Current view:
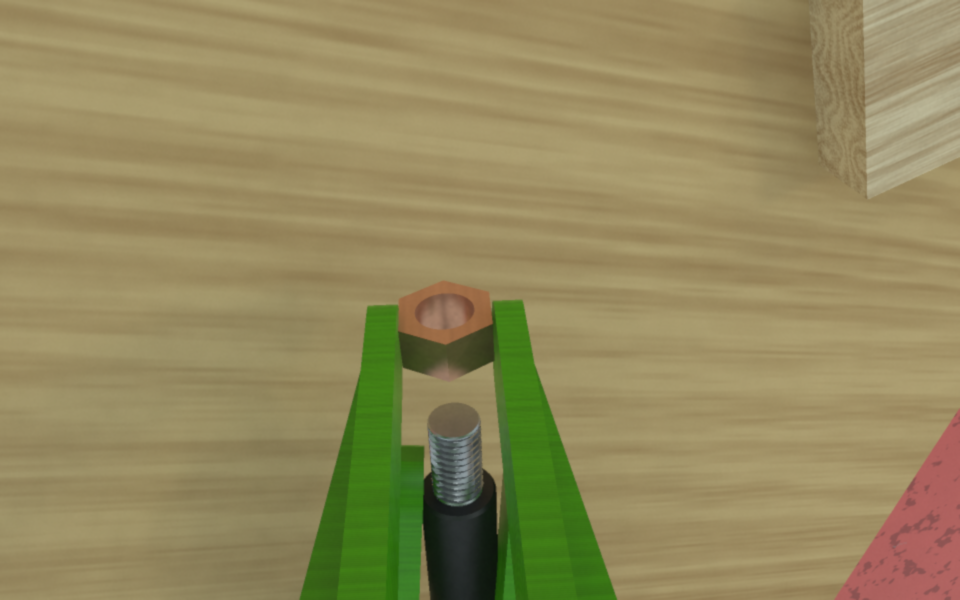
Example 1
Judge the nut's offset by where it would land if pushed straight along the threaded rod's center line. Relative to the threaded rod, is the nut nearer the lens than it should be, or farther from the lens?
Farther
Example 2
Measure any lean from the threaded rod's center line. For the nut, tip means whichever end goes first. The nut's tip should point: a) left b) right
a
